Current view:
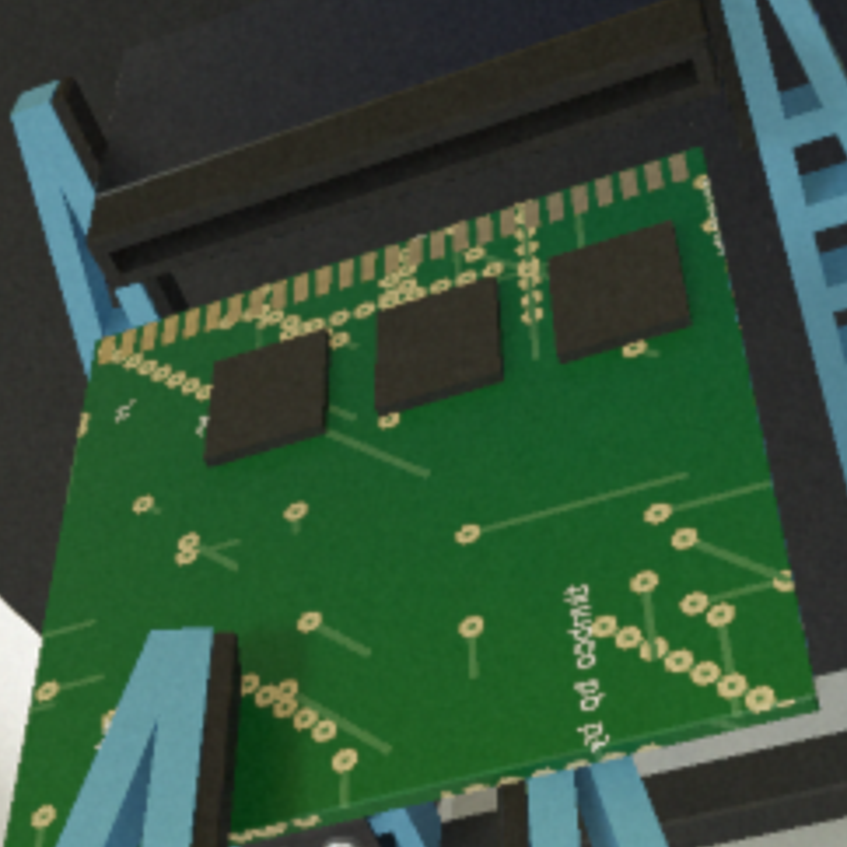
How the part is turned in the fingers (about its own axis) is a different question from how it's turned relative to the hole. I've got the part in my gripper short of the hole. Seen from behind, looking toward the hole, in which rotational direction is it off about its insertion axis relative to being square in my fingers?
Counter-clockwise
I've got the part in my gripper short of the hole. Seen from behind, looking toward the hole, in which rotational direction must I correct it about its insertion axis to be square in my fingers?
Clockwise
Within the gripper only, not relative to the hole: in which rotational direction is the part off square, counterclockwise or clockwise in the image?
Counterclockwise
